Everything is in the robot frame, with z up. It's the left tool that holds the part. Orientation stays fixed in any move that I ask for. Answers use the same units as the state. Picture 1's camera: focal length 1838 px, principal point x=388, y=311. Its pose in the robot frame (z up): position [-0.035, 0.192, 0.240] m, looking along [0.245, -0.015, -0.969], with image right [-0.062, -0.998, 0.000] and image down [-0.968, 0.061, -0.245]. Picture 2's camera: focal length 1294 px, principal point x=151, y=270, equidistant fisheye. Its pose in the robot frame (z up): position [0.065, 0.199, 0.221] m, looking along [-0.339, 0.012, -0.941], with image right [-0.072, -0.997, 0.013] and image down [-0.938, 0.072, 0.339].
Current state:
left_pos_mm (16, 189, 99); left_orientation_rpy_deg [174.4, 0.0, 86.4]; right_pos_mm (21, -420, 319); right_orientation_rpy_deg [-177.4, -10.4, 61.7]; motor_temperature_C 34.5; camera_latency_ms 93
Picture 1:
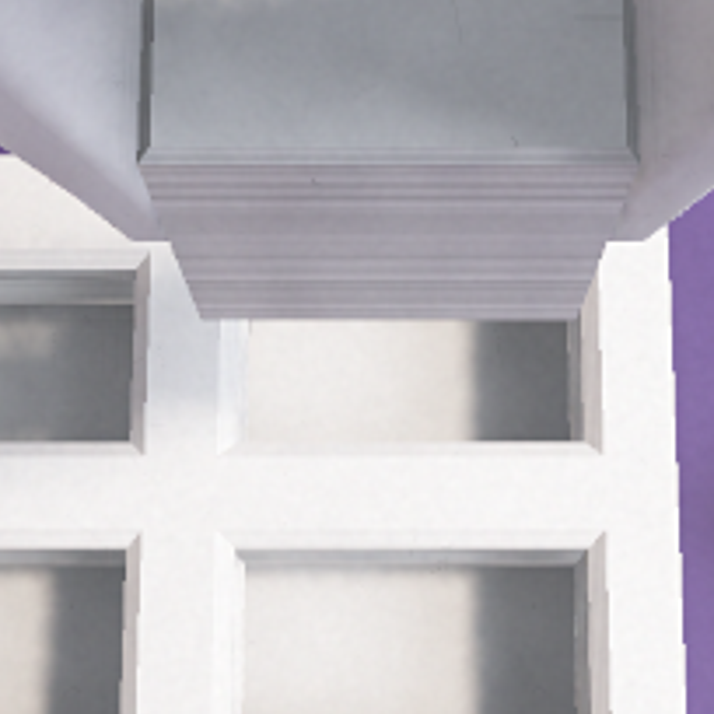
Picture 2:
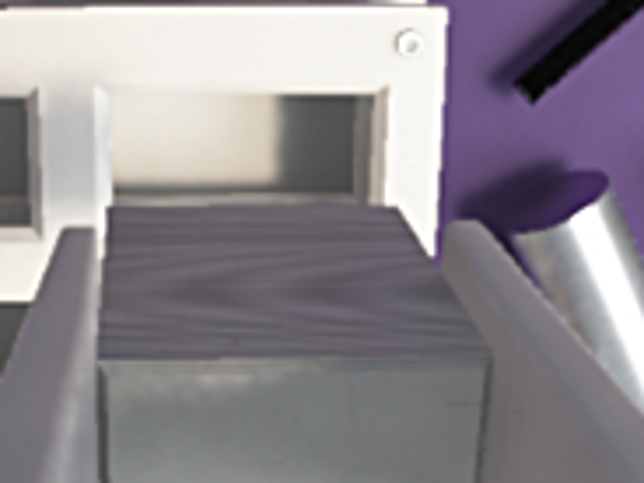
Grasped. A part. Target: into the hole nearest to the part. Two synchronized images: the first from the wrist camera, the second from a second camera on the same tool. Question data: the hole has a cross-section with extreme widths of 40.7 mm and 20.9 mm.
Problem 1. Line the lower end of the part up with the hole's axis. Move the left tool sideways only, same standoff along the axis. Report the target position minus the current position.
(0, -3, 0)
